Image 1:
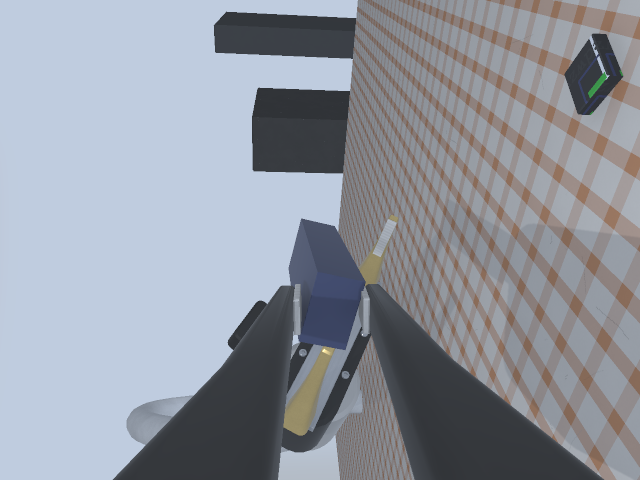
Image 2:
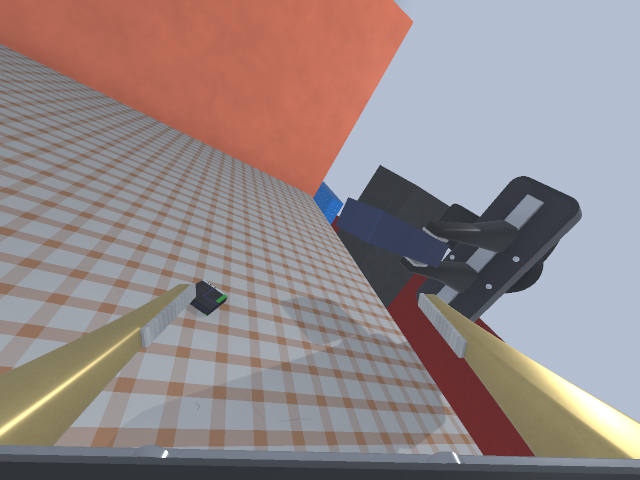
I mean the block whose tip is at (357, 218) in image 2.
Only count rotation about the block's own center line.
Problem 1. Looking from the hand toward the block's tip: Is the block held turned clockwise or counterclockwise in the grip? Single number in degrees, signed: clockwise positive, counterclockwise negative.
15
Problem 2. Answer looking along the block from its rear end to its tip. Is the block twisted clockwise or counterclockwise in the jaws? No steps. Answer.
Clockwise
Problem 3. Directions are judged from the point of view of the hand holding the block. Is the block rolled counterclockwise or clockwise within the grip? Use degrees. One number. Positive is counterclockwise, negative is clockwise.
-15
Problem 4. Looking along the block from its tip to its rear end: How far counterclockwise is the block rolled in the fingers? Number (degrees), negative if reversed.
15
